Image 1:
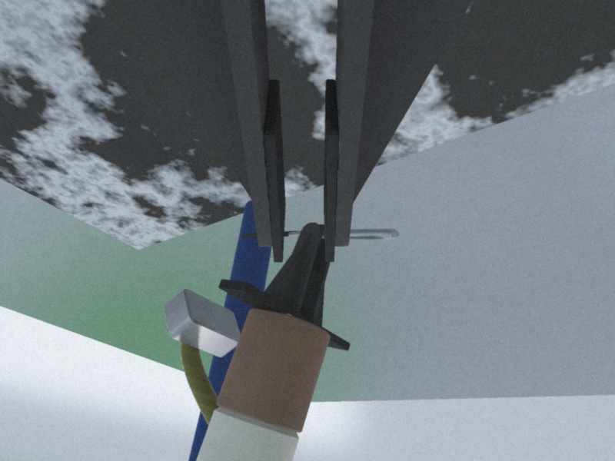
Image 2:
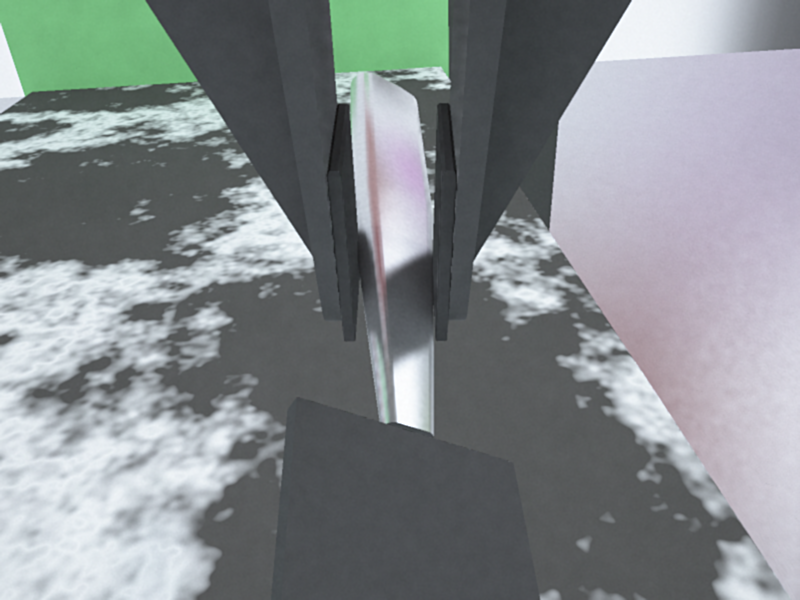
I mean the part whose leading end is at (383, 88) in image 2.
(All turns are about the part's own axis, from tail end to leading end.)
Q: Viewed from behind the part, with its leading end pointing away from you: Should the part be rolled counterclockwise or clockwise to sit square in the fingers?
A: counterclockwise

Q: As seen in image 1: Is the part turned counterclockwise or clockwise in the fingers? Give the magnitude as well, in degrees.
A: 31° counterclockwise

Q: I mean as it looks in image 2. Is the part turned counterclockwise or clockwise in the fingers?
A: clockwise

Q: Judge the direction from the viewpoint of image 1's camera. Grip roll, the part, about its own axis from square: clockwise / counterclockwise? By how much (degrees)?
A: 31° counterclockwise
